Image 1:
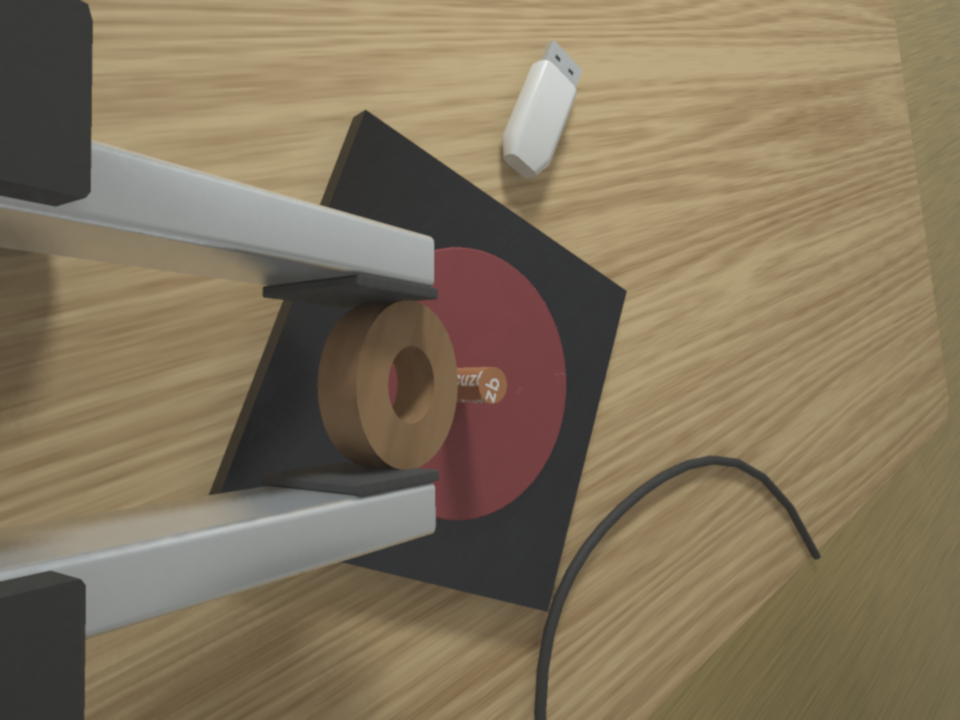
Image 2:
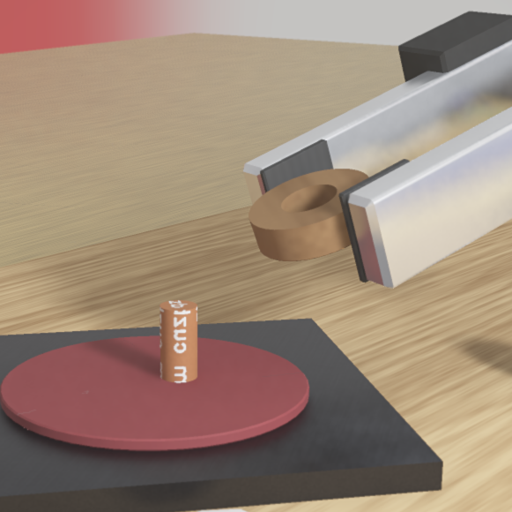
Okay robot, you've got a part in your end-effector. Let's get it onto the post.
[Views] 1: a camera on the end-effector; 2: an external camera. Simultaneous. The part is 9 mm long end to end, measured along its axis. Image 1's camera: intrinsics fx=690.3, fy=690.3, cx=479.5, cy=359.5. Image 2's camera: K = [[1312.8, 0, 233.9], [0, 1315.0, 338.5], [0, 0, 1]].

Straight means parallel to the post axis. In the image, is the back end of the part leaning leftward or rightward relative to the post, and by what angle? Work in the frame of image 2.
Leftward, 18°
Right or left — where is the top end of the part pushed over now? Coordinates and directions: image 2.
It is pushed over to the left.
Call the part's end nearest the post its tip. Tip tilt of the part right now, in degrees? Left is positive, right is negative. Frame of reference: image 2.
-18°
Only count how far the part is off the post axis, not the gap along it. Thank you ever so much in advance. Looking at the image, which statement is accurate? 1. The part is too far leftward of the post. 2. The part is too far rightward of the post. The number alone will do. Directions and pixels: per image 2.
2
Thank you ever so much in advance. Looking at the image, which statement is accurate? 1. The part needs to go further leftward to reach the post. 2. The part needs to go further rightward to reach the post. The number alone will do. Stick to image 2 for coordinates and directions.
1
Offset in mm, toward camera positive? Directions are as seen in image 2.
-21.9 mm
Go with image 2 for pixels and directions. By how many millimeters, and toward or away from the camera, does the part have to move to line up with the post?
21.9 mm toward the camera.
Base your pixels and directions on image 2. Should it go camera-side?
Yes.
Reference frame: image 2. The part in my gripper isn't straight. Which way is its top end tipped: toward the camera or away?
Toward the camera.
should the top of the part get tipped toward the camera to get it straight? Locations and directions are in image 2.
no
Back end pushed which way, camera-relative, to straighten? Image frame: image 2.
Away from the camera.
